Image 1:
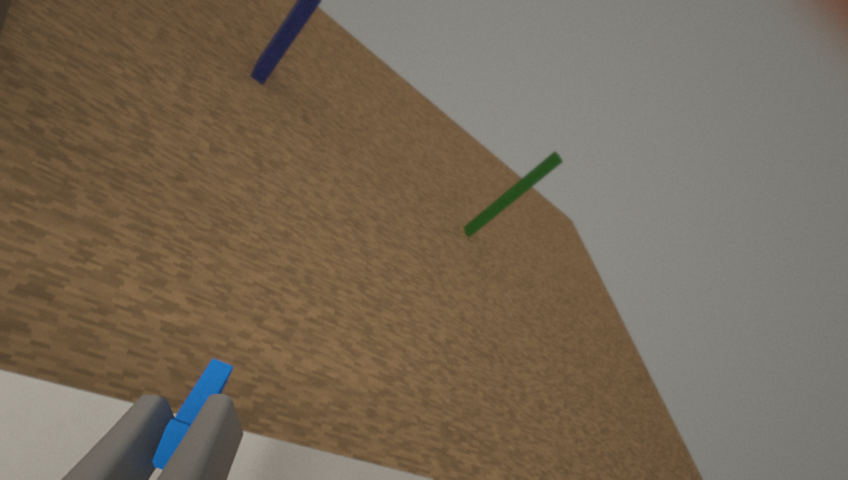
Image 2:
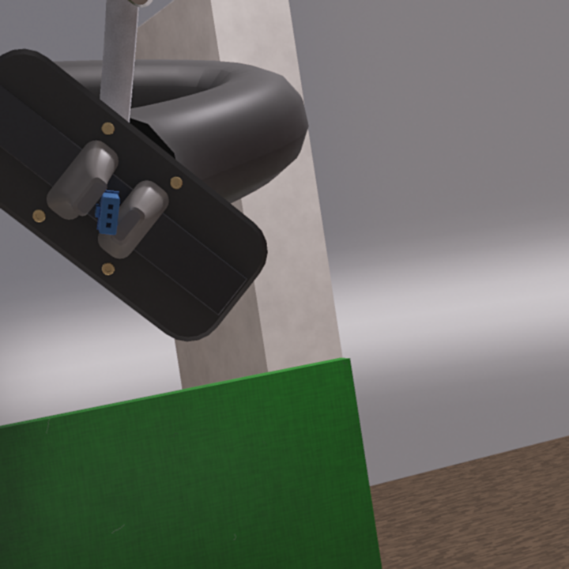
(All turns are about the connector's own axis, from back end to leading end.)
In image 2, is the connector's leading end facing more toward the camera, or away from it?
toward

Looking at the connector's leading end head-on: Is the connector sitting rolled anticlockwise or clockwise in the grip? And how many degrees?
anticlockwise, 31.9 degrees

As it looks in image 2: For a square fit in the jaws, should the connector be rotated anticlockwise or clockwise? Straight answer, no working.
clockwise

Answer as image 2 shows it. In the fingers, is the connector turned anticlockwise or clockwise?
anticlockwise
